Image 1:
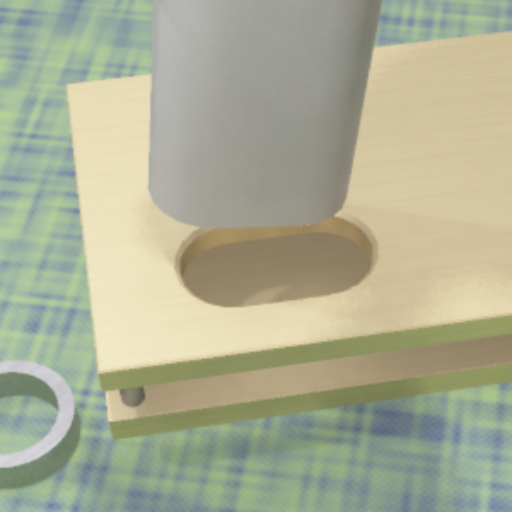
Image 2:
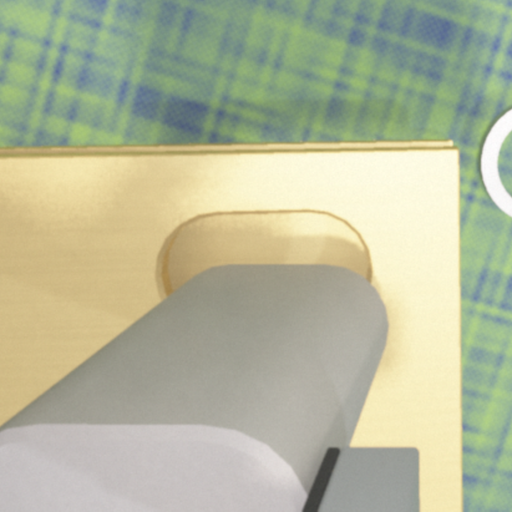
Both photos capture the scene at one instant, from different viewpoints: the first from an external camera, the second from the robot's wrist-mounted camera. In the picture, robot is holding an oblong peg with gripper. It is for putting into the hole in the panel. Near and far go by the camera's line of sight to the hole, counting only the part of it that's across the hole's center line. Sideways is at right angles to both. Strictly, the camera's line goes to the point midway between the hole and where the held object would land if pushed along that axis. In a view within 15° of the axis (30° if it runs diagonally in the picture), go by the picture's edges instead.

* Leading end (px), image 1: (248, 191)
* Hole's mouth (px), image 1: (276, 256)
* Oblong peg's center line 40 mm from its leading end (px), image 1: (266, 18)
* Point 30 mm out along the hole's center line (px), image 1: (271, 143)
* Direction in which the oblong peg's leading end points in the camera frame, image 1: [-0.13, 0.60, 0.79]
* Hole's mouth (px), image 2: (265, 273)
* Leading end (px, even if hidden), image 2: (282, 322)
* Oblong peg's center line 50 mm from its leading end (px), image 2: (185, 450)
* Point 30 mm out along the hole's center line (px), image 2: (242, 317)
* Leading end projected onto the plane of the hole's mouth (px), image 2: (289, 304)
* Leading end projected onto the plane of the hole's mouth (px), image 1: (251, 236)

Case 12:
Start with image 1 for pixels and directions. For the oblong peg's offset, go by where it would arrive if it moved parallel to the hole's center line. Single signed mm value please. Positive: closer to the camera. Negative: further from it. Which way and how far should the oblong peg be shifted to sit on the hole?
6.1

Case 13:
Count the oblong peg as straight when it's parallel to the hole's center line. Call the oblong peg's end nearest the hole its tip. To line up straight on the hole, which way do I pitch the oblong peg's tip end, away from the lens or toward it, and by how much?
Away from the lens, 2°

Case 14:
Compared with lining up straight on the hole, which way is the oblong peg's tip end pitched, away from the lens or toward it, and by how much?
Toward the lens, 2°

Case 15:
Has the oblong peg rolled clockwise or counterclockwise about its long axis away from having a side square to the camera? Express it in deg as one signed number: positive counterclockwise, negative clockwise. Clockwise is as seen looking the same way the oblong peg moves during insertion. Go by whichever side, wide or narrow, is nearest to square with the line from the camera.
12

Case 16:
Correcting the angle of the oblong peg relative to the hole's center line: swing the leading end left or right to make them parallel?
Right

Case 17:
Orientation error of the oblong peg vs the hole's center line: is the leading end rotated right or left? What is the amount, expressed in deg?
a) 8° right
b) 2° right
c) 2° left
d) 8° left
d
